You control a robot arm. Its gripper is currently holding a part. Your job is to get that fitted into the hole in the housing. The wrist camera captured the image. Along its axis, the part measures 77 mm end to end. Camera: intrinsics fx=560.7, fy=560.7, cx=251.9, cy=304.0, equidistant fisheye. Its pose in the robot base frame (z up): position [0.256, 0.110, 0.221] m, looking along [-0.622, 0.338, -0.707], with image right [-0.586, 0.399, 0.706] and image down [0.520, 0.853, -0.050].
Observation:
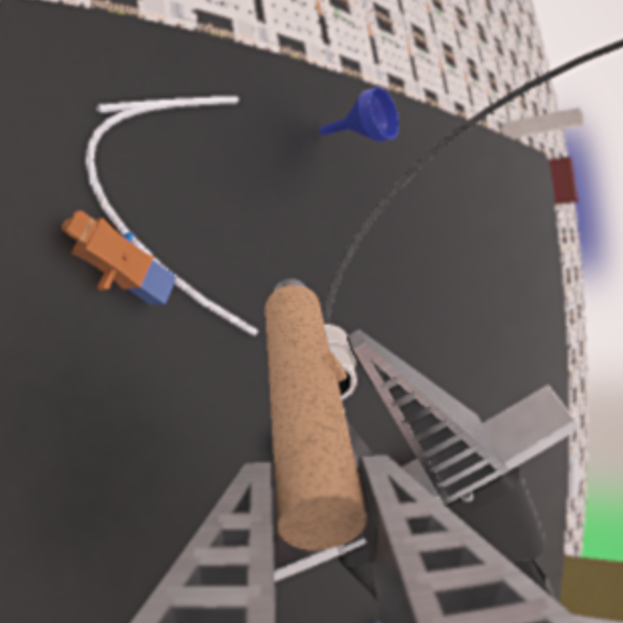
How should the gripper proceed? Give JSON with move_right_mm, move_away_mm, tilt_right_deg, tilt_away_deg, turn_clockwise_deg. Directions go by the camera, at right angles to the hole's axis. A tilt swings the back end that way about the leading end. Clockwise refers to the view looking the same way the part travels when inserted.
{"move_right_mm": 6.8, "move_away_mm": 31.0, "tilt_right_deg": 1, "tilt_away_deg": -7, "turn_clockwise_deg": 0}

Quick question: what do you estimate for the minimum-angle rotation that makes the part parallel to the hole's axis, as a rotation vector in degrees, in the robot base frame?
[4, -2, -5]

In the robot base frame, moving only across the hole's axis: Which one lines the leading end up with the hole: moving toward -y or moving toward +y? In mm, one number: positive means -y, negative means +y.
-31.7

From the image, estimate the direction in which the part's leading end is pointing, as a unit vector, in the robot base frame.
[-0.79, -0.12, -0.60]
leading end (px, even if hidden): (289, 289)
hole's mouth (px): (335, 383)
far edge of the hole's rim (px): (337, 396)
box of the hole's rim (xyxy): [319, 369, 350, 396]
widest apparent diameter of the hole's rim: 31 px
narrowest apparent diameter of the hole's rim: 27 px
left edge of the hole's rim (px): (319, 386)
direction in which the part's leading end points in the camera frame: [-0.01, -0.48, 0.88]
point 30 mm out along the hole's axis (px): (350, 444)
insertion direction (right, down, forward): [0.01, -0.37, 0.93]
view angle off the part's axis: 28°
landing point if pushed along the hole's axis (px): (289, 288)
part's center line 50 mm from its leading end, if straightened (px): (304, 386)
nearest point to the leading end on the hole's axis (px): (335, 384)
